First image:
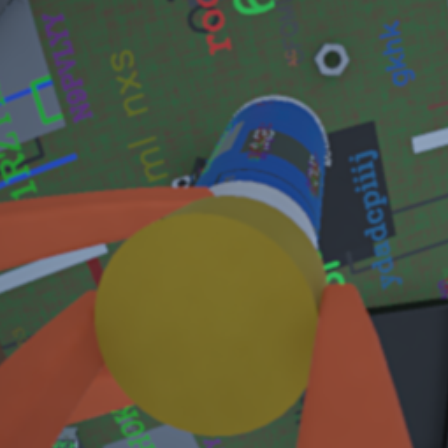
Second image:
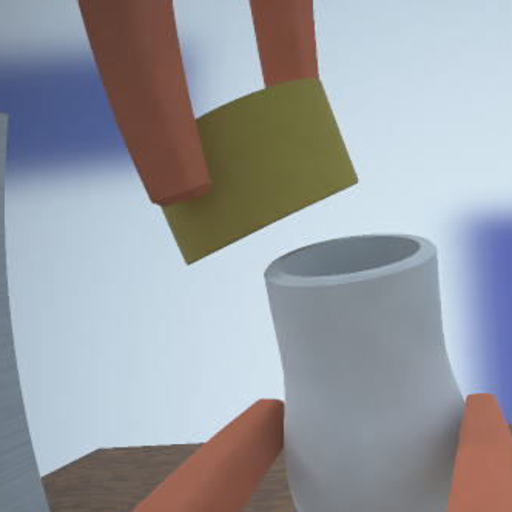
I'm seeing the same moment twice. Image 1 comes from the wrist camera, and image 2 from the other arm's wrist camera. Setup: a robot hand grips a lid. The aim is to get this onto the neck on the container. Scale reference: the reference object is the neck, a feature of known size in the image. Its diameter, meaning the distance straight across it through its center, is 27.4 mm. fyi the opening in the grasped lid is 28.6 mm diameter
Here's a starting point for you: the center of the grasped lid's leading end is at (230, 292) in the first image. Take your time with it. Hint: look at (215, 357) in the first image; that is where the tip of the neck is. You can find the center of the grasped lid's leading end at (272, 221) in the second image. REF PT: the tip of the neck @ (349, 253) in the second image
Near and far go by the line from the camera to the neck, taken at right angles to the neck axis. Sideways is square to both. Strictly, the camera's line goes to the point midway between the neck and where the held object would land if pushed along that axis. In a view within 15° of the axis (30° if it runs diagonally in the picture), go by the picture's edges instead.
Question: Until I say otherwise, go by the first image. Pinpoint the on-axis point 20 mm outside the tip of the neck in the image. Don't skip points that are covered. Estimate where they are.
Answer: (198, 430)

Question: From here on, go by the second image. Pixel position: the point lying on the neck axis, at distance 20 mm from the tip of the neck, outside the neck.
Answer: (336, 126)

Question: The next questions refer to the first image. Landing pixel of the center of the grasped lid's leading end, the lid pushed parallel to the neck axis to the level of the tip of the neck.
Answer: (234, 277)

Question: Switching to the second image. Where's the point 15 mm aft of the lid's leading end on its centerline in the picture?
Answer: (240, 144)

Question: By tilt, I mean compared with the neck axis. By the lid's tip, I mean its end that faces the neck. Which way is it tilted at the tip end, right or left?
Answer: right

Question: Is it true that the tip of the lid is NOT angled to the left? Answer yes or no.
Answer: yes

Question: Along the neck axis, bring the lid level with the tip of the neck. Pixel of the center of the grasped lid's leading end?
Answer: (276, 248)

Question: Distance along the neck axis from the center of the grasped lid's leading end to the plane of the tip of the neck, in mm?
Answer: 4.9 mm

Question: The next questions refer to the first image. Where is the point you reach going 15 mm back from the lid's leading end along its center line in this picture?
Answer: (210, 321)

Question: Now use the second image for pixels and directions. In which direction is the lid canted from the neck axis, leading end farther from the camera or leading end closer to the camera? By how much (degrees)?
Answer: Closer, 7°

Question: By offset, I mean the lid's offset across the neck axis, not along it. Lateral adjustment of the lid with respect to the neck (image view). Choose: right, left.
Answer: Right

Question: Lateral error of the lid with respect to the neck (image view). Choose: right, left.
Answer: Left

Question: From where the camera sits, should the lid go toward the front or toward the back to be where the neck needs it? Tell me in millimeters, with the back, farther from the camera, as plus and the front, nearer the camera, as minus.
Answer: -14.3 mm

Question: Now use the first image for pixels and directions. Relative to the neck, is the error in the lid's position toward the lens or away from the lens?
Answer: Toward the lens

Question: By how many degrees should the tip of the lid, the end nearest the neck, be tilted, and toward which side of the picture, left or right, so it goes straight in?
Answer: 7° to the left
